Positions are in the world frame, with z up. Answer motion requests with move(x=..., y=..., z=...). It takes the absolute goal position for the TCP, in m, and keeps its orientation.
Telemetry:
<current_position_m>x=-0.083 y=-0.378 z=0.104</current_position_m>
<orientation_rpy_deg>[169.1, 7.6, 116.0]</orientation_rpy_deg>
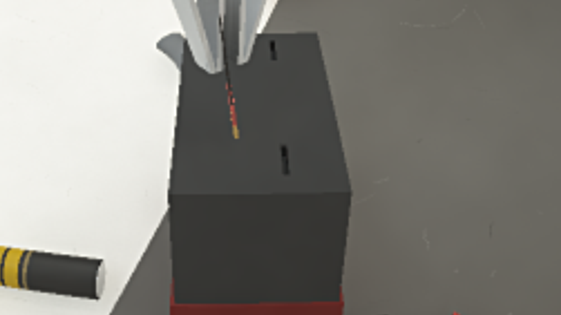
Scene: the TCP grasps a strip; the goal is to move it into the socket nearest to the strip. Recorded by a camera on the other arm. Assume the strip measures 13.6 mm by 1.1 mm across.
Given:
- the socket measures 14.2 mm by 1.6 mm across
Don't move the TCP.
move(x=-0.083, y=-0.378, z=0.104)
